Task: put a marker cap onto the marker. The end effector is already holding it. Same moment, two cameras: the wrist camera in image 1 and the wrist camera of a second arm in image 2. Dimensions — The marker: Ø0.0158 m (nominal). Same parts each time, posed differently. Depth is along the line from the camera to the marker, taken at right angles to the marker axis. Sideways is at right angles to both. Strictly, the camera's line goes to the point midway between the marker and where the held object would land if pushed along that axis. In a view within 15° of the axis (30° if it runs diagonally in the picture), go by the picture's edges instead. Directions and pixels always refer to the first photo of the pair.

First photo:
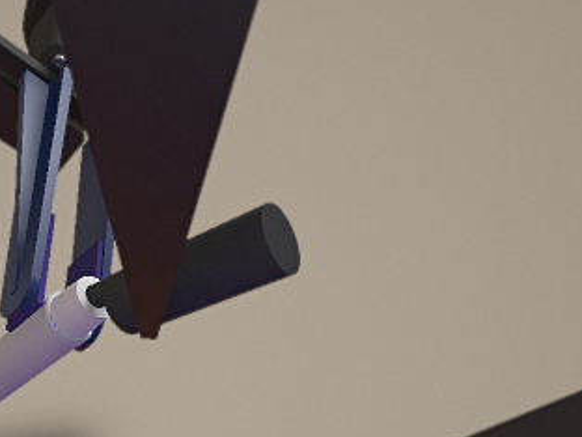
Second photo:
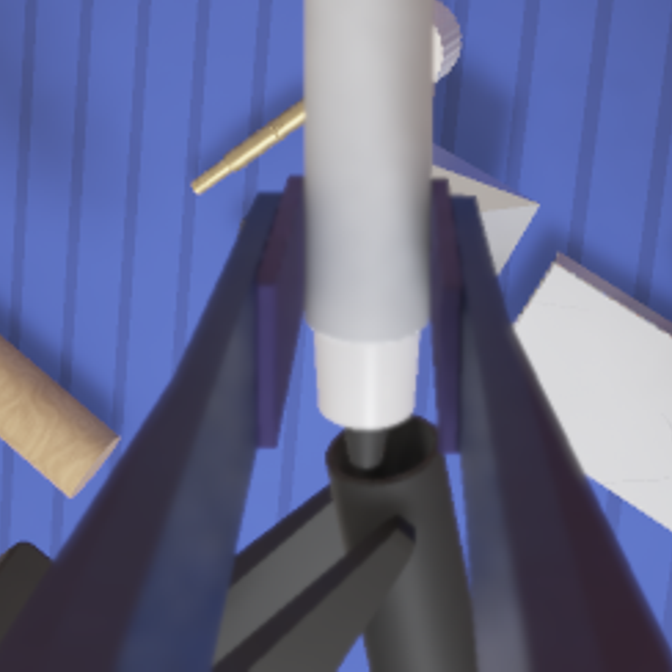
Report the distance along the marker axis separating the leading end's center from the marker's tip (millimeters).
2.6

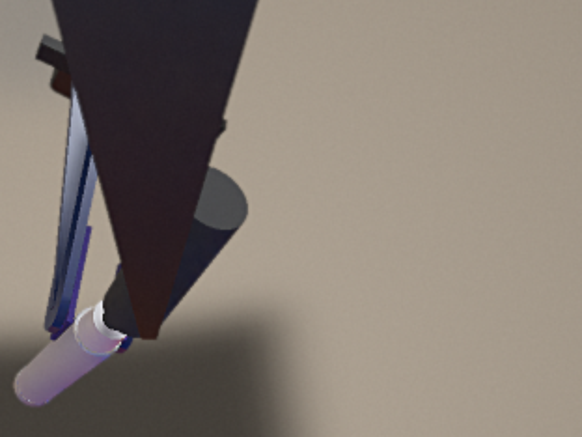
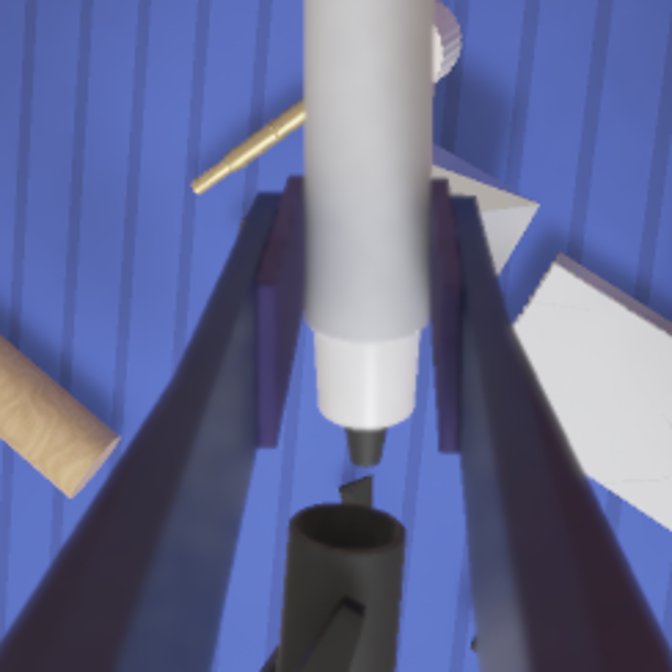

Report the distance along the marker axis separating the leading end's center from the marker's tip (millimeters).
15.9

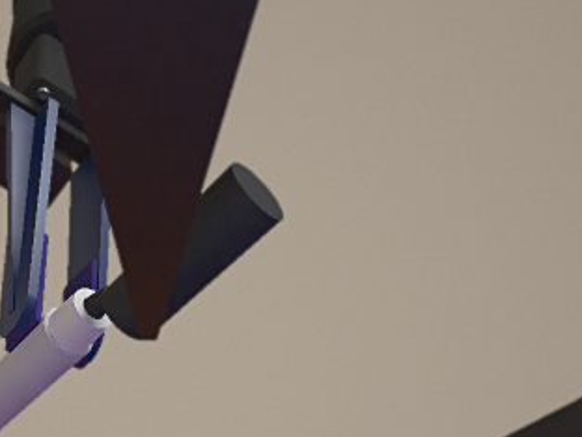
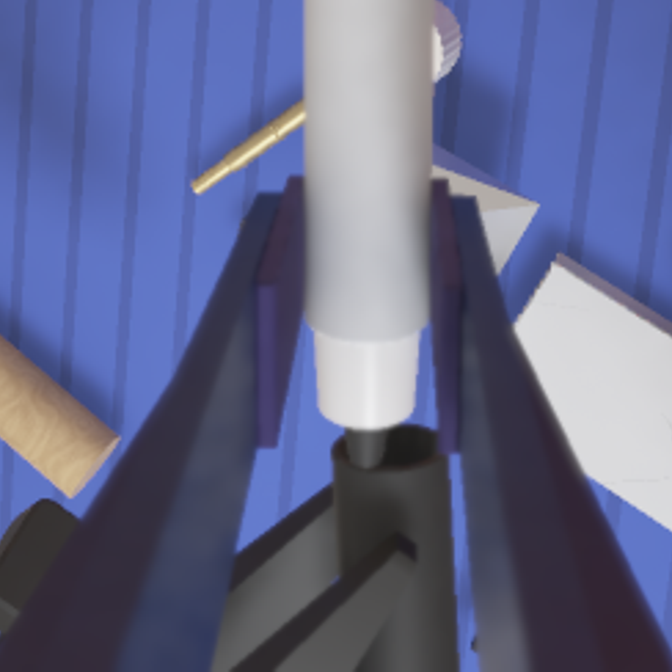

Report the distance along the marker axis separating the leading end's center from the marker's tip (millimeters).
2.8

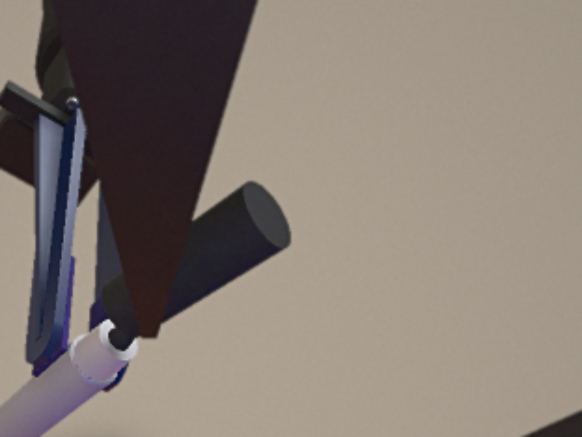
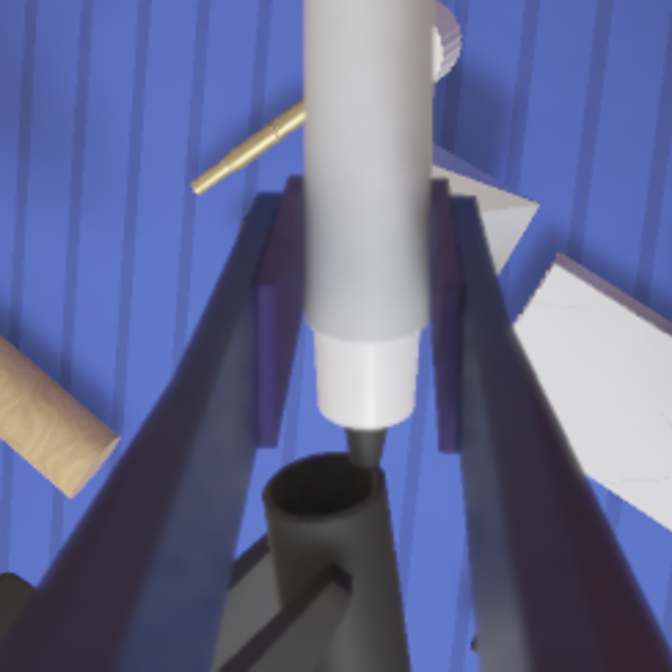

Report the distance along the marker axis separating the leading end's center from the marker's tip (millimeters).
3.6

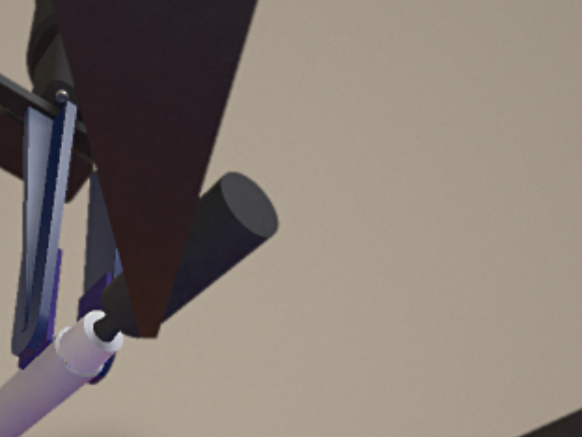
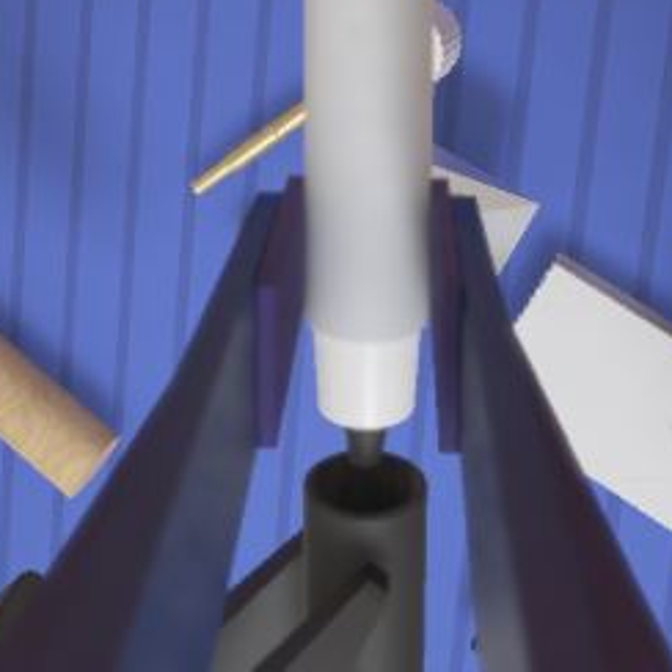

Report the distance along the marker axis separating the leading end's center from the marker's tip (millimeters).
3.7

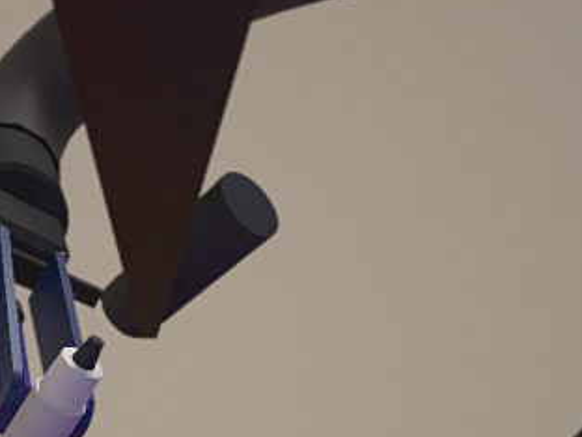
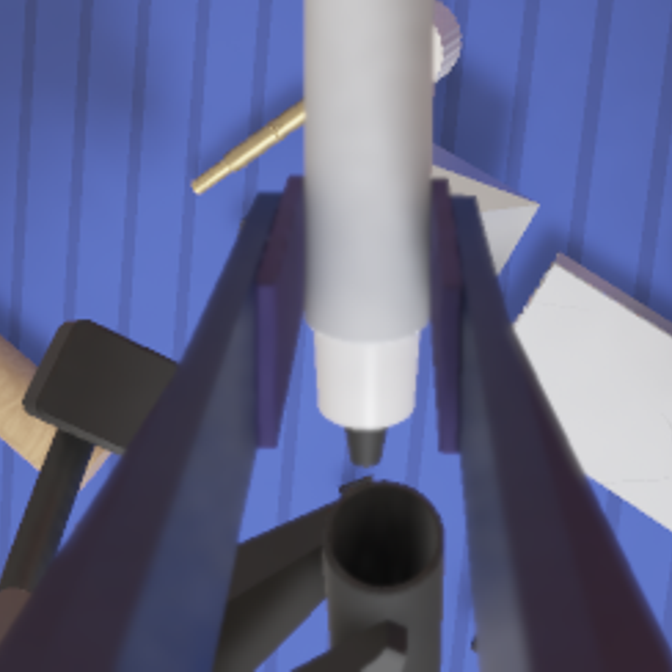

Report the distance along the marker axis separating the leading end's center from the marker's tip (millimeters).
12.5
